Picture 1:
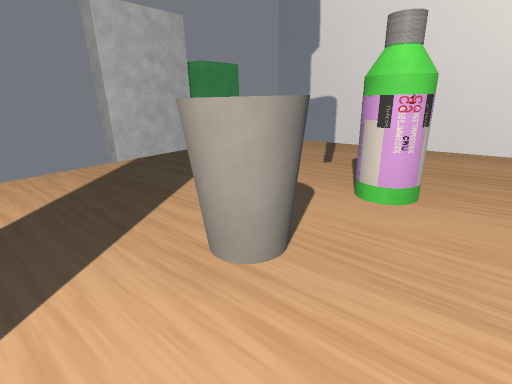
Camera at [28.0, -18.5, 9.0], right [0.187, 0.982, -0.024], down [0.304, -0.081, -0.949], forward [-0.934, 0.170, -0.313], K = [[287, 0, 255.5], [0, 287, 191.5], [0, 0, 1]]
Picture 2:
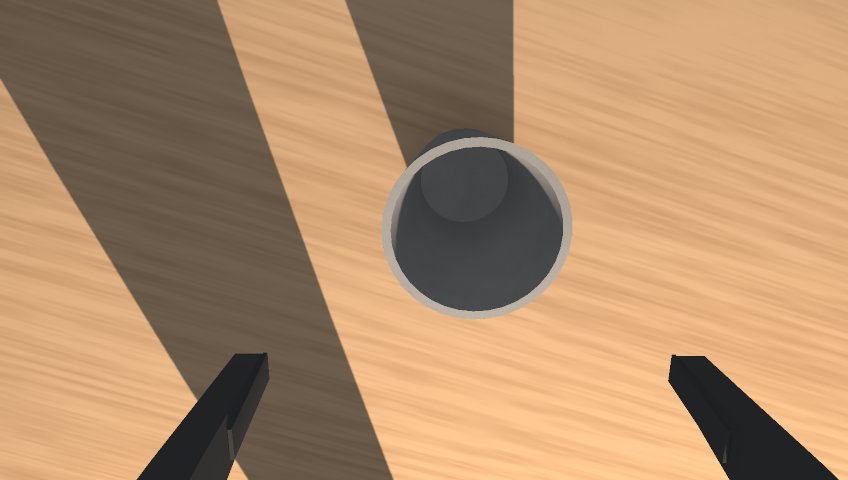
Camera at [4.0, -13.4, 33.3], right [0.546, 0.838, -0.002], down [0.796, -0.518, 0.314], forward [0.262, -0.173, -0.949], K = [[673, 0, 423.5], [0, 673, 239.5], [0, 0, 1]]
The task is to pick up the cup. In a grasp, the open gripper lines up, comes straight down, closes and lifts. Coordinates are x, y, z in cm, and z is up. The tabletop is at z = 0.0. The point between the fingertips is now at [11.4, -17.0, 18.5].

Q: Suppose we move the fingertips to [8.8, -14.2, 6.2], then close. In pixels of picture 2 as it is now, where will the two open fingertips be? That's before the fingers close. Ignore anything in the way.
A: [352, 132] and [598, 133]

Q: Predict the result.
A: It slips out as the fingers close.
